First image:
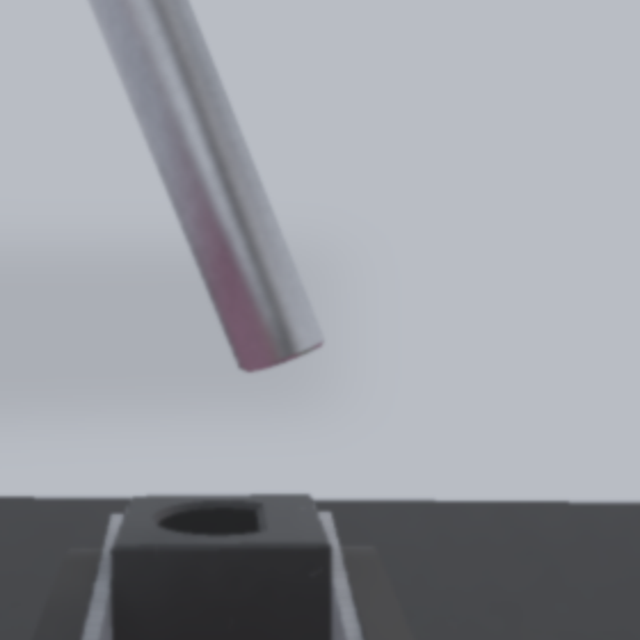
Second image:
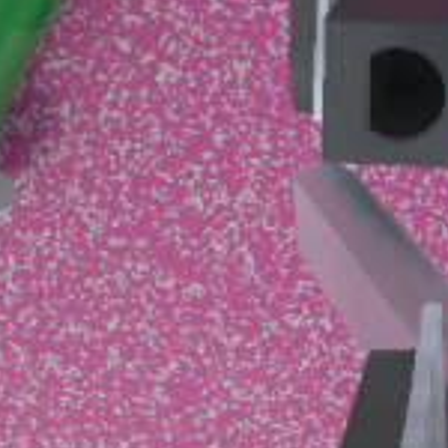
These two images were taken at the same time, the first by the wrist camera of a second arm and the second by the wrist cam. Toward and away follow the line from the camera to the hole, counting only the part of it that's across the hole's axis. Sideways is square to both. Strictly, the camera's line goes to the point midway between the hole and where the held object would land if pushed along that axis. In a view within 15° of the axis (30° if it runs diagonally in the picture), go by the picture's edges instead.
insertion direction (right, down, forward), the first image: [0.01, 1.00, 0.06]
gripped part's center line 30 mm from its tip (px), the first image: (188, 100)

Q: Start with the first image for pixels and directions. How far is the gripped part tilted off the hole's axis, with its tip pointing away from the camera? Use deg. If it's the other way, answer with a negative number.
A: 3.5

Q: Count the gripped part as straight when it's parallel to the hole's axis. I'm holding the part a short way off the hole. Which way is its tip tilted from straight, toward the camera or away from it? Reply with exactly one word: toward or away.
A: away
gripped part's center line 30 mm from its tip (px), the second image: (387, 295)

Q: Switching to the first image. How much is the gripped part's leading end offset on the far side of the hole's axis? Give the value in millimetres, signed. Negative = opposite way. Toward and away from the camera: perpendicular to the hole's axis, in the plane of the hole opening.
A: 11

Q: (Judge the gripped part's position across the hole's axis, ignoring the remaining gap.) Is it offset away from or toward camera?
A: Away
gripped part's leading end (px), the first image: (290, 352)
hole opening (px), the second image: (398, 95)
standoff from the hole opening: 16 mm
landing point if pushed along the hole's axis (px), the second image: (338, 166)
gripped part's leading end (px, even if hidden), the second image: (321, 207)

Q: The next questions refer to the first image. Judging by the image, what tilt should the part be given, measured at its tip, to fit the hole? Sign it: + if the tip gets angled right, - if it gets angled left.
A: -21.6°

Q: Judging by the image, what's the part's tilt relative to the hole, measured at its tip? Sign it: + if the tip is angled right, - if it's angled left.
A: 21.6°
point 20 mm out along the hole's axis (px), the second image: (383, 140)
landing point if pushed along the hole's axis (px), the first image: (291, 492)
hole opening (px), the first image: (221, 516)
